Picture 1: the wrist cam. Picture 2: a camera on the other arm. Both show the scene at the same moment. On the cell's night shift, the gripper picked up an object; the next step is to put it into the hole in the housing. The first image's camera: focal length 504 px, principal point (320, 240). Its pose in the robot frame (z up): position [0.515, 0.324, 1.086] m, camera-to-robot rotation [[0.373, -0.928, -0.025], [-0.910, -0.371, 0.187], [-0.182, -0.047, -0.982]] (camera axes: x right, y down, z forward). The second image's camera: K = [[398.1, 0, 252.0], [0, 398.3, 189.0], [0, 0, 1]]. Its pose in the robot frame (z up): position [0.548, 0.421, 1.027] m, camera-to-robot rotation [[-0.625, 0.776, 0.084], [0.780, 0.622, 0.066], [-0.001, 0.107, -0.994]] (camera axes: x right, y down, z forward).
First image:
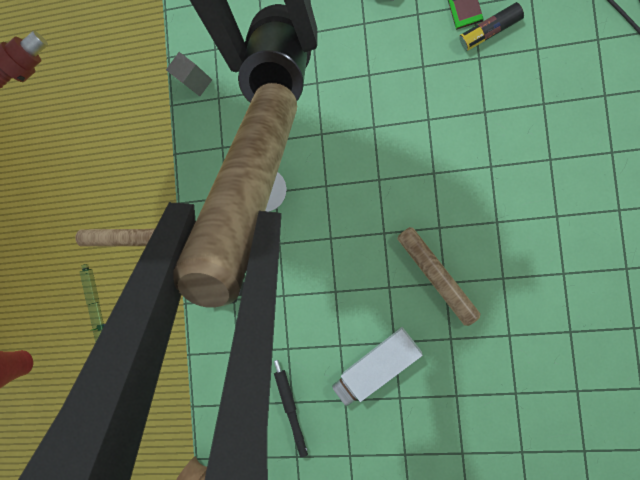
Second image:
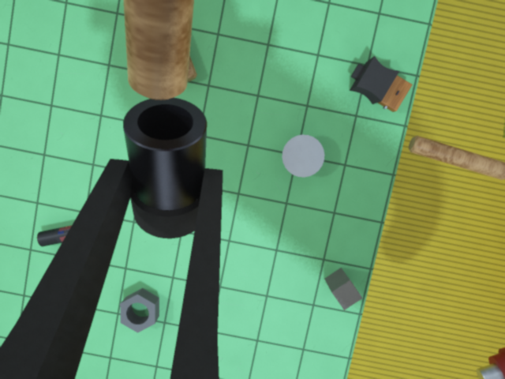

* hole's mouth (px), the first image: (270, 82)
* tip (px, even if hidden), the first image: (276, 101)
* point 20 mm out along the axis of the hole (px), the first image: (264, 110)
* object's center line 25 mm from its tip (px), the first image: (261, 138)
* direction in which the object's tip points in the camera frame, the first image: [0.12, -0.68, 0.72]
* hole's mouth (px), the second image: (165, 121)
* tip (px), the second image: (158, 85)
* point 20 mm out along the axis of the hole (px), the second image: (161, 60)
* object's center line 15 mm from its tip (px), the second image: (158, 37)
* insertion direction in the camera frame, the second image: [-0.12, 0.65, 0.75]
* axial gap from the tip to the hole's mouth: 10.2 mm
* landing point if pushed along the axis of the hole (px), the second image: (160, 114)
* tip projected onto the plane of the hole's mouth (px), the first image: (278, 88)
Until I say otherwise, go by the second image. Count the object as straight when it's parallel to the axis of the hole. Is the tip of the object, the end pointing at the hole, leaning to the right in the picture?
No
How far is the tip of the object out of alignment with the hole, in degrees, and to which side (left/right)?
4 degrees, left
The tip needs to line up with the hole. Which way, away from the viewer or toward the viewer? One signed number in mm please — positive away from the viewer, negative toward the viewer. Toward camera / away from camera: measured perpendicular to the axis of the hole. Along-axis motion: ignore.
-3.2
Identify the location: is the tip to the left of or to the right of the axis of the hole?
left
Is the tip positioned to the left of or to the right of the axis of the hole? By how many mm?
1.5 mm left
